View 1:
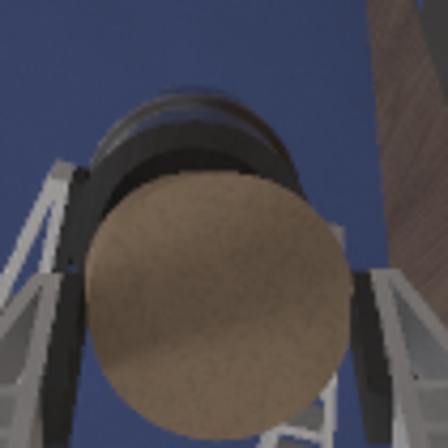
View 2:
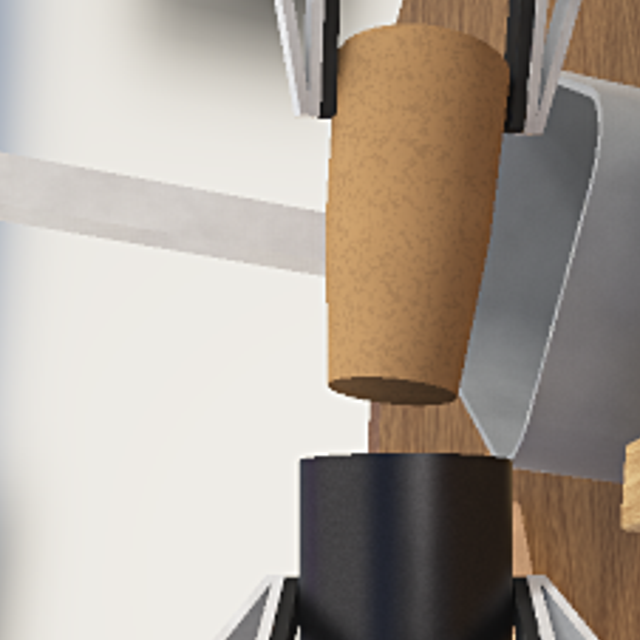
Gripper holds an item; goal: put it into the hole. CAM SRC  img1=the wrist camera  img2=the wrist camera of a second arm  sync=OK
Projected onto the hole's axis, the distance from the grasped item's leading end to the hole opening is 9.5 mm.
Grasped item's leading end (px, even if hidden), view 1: (174, 264)
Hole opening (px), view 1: (192, 242)
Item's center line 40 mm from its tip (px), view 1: (214, 300)
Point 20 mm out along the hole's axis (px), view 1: (193, 262)
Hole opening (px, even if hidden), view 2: (405, 461)
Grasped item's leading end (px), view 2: (392, 392)
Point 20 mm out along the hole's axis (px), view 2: (405, 319)
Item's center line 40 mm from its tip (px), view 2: (418, 111)
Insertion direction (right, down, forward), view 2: [0.00, 1.00, 0.03]
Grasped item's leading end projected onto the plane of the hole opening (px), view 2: (392, 460)
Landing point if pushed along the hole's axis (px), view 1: (174, 255)
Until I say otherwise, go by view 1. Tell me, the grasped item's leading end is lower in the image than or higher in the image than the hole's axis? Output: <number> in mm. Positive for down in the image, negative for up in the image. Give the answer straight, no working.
2
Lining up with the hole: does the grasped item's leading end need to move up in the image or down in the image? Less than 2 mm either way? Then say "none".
none
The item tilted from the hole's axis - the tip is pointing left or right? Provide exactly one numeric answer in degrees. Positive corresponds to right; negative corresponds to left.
-6
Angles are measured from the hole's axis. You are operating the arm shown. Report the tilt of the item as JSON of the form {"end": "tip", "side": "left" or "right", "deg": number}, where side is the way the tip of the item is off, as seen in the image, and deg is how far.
{"end": "tip", "side": "left", "deg": 6}
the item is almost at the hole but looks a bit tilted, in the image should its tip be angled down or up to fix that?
its tip should be angled up.
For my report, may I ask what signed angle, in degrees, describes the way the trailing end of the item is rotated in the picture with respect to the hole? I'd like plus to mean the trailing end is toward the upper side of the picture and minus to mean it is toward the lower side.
+2°
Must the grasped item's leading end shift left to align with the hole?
No
